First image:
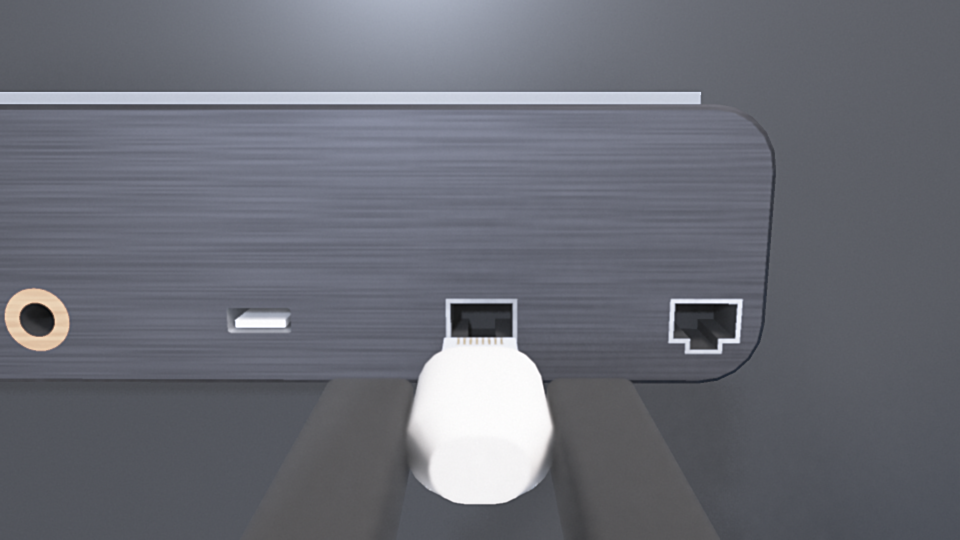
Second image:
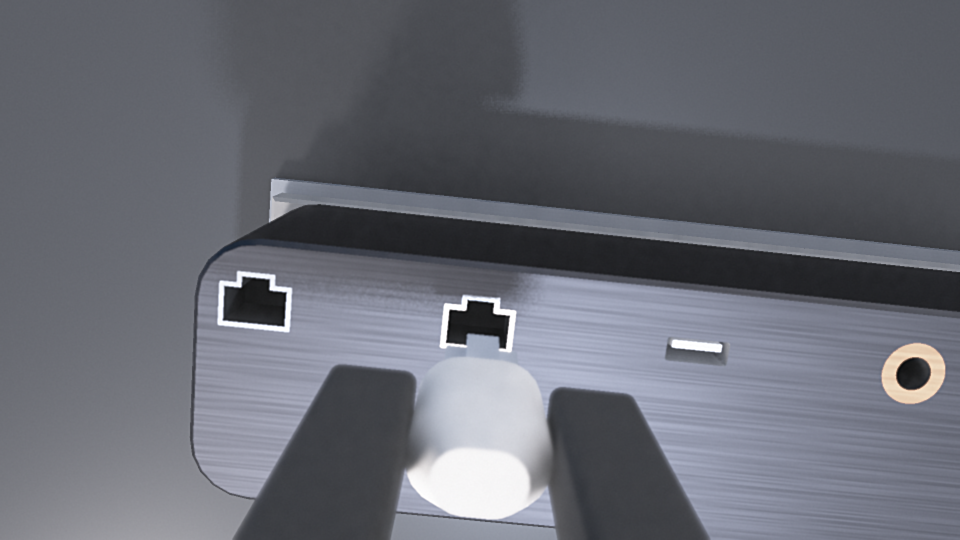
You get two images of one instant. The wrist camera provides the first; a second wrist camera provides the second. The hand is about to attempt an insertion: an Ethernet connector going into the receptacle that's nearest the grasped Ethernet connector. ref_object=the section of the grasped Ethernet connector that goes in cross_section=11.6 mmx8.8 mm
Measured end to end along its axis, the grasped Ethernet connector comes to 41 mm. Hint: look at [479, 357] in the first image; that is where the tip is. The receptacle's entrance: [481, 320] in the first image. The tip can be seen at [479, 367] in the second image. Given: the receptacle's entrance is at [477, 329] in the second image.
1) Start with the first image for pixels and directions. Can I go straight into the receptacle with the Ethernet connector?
Yes. It's lined up and straight, so push it straight in.
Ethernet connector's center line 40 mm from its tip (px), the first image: [479, 465]
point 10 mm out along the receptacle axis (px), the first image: [481, 335]
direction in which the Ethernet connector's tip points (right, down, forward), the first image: [0.00, -0.20, 0.98]
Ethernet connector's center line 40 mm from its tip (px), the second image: [479, 479]
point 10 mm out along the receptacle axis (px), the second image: [478, 344]
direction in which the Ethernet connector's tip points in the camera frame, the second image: [0.00, -0.20, 0.98]
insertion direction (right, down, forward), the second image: [-0.01, -0.20, 0.98]
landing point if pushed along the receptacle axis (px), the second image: [478, 329]
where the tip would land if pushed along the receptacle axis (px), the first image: [480, 320]
